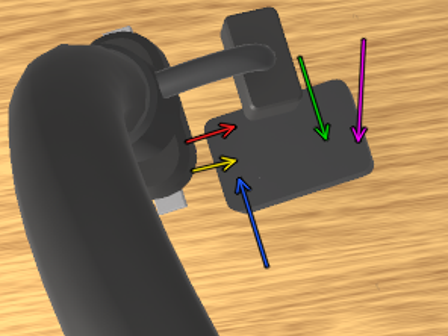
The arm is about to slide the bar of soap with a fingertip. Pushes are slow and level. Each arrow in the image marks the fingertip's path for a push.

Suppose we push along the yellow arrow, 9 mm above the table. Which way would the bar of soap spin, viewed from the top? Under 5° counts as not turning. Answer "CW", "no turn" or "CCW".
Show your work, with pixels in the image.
The push goes from (192, 170) to (234, 160).
In the image, it goes mostly right.
The center of mass is at (290, 147).
The push's line passes through the center of mass.
Pushing right, through the center of mass, slides it with almost no turn.
Answer: no turn
